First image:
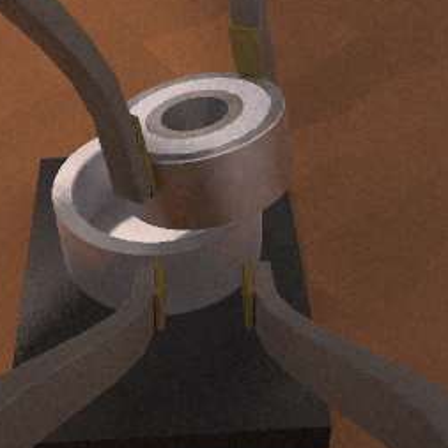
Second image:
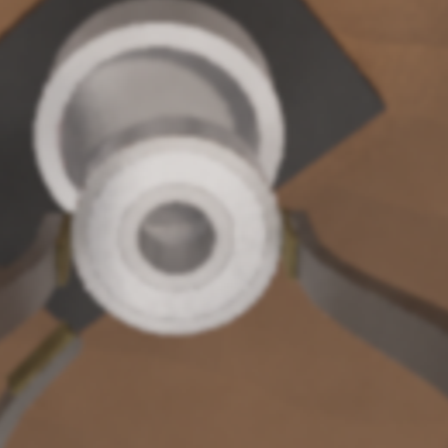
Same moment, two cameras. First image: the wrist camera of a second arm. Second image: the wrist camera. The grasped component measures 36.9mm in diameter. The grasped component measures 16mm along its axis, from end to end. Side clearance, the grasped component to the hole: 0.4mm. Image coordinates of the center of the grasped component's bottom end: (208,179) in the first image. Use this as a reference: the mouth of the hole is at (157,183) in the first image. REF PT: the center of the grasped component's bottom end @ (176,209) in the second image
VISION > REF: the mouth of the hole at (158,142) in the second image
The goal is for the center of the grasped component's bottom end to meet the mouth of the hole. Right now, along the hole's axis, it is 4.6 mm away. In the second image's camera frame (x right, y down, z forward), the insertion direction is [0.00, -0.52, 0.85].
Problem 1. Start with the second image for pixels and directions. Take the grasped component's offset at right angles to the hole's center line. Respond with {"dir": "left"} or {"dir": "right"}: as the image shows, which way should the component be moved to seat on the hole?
{"dir": "left"}
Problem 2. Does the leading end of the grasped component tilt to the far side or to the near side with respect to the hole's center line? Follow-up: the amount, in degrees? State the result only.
Far side, 11°
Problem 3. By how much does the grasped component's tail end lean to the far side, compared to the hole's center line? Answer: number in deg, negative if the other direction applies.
-11
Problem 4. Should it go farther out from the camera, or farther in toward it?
Farther in toward the camera, 12 mm.
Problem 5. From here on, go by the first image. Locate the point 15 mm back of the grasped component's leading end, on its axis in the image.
(195,117)
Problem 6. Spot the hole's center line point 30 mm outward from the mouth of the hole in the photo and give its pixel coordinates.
(146,64)
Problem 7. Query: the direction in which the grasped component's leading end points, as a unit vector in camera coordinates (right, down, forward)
[0.19, 0.76, 0.62]
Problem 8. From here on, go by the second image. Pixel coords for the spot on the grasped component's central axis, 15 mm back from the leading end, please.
(176,237)
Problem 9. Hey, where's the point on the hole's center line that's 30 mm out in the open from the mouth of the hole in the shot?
(157,222)
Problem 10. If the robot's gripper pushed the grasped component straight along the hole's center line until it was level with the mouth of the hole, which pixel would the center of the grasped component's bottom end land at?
(175,197)
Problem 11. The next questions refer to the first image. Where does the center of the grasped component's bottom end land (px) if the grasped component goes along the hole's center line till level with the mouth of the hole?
(209,196)
